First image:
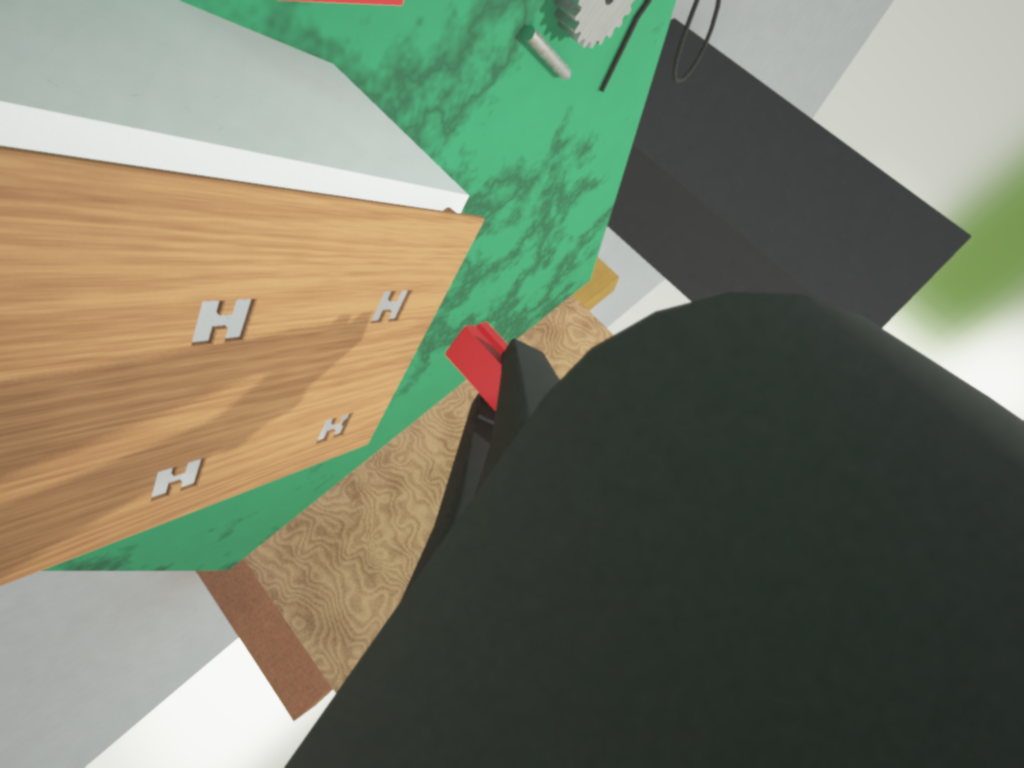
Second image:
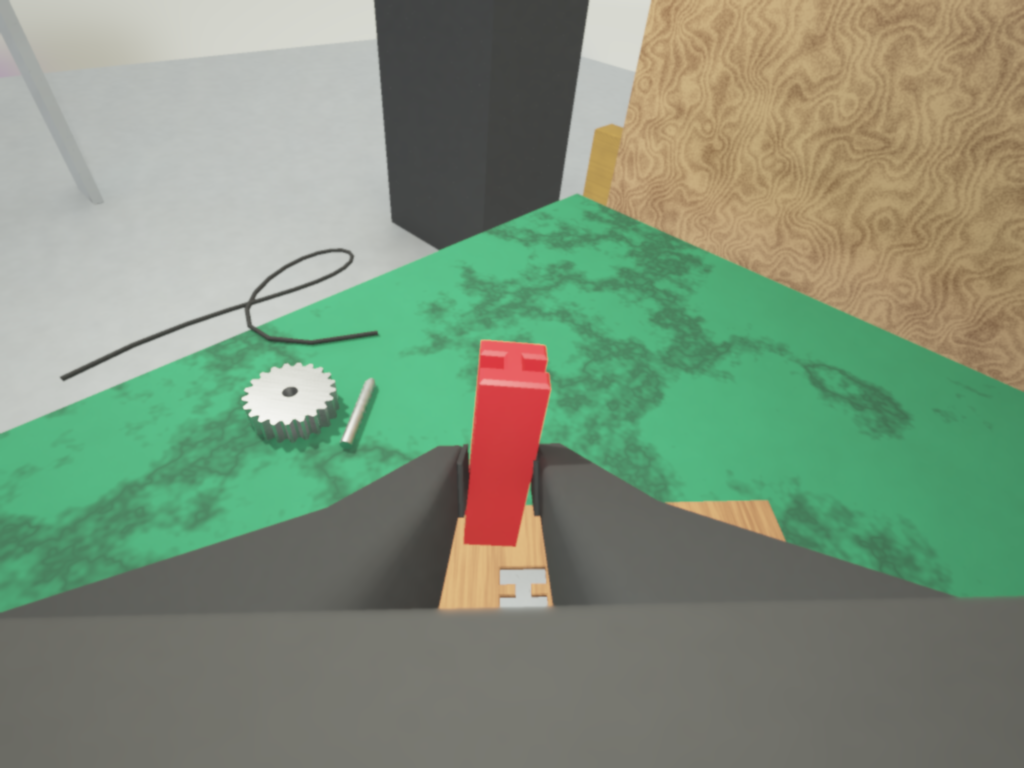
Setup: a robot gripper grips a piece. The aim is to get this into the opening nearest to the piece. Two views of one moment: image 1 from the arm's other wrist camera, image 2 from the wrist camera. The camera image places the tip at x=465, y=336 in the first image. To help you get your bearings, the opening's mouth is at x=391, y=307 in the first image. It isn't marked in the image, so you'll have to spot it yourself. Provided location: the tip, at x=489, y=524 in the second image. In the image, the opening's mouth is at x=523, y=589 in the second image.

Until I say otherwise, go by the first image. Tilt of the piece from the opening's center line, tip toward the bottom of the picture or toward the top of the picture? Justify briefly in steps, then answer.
Tip at x=465, y=336
10 mm back along its center line: x=485, y=358
If it were straight, that would be at x=486, y=356
The difference has a component of 2.9 px toward the bottom of the picture
At about 3.15 px/mm, that's 2.9 / 3.15 = 0.9 mm
Its rear end leans asin(0.9 / 10) = 5° that way, so its tip points toward the top of the picture
So: up

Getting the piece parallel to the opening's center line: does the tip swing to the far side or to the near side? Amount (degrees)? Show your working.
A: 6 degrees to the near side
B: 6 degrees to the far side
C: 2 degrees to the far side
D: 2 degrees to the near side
If it were straight, the piece would be seen about 66° from end-on
It's seen about 72° from end-on
Its rear end leans 72 - 66 = 6° to the far side, so its tip points to the near side
So: B

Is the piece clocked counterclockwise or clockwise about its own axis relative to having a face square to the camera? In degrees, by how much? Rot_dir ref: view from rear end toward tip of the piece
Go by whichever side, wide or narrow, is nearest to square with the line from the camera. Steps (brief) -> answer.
Across its tip, its midline runs from x=455, y=348 to x=474, y=324
Square to the camera, that would run from x=452, y=348 to x=477, y=324
So it's rolled about 30° counterclockwise
So: counterclockwise, 30 degrees
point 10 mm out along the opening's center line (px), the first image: x=411, y=325
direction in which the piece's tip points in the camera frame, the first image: [-0.66, -0.72, 0.19]
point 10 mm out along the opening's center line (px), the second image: x=523, y=571
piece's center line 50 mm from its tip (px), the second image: x=513, y=369
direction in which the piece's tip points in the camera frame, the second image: [-0.12, 0.75, 0.66]
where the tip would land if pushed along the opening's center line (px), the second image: x=493, y=576
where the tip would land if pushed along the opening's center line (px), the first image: x=409, y=286

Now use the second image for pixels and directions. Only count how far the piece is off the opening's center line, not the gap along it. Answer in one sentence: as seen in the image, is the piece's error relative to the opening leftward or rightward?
Its error is leftward.

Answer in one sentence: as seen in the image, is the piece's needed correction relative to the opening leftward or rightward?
Its needed correction is rightward.
